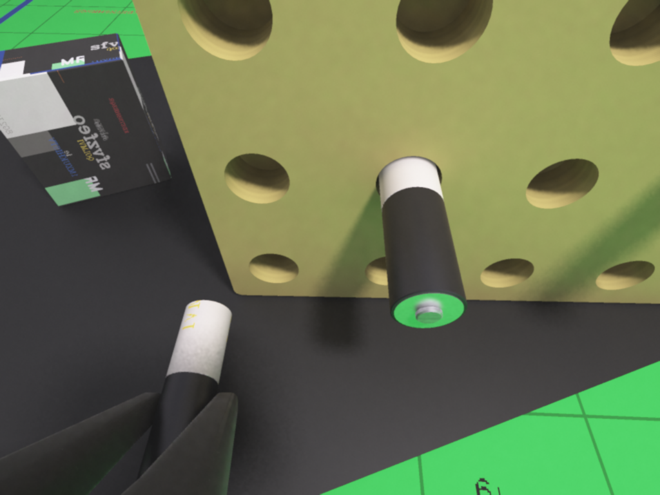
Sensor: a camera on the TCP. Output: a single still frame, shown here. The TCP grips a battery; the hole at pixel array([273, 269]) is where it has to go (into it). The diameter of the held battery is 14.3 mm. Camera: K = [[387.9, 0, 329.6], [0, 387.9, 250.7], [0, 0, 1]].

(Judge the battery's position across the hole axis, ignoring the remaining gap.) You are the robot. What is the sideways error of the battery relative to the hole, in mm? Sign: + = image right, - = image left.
-17.4 mm
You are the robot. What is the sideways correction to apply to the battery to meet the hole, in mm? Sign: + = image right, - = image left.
+17.4 mm
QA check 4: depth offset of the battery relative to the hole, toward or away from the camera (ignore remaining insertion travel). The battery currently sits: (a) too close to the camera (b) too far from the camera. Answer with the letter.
b
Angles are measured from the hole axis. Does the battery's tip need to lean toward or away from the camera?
It needs to lean toward the camera.
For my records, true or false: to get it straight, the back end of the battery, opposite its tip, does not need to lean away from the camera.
False
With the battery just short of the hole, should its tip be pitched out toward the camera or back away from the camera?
Out toward the camera
